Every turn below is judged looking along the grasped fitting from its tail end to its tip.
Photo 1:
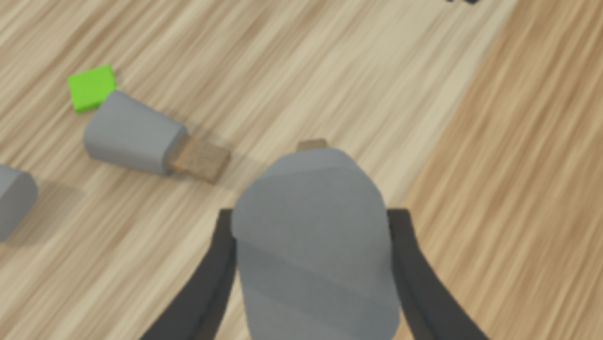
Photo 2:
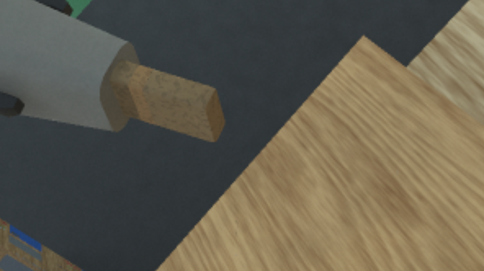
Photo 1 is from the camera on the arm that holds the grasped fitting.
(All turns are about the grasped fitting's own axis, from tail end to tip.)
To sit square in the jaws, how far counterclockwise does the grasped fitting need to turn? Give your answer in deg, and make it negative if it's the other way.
-9
